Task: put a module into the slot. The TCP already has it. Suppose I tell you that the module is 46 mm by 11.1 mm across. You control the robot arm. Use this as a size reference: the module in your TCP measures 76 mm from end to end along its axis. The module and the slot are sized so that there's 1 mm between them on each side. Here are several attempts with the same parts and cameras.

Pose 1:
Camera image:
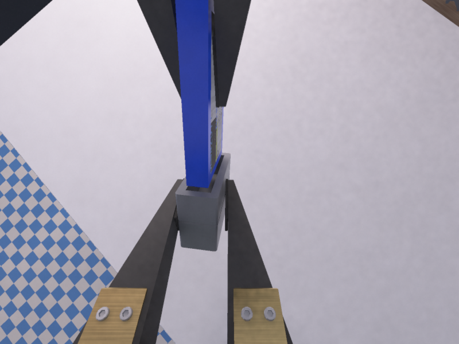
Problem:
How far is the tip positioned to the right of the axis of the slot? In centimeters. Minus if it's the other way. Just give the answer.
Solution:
-0.06
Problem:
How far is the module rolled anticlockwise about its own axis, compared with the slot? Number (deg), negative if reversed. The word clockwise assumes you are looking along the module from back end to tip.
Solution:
0
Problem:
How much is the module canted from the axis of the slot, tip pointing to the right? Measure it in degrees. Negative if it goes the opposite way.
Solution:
0
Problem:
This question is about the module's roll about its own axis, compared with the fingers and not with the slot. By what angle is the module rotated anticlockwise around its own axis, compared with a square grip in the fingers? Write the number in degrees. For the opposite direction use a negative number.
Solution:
0
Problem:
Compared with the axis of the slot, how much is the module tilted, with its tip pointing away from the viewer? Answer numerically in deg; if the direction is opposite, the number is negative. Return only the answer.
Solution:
0
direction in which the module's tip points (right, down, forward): [-0.05, 0.88, 0.47]

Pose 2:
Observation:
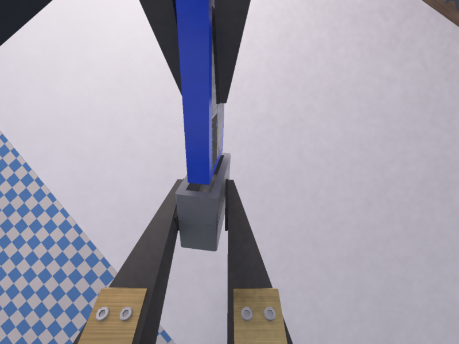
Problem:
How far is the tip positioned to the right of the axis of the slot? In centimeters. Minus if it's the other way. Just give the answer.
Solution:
0.00
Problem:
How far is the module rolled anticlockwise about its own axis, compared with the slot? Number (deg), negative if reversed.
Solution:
0
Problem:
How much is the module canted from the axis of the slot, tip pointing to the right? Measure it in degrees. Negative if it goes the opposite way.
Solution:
0
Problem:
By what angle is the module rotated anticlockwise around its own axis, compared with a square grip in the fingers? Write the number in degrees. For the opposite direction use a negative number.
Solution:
0
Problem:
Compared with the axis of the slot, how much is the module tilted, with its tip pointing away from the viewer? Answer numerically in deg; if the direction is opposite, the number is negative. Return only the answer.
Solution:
0
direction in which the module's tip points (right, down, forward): [-0.04, 0.88, 0.48]
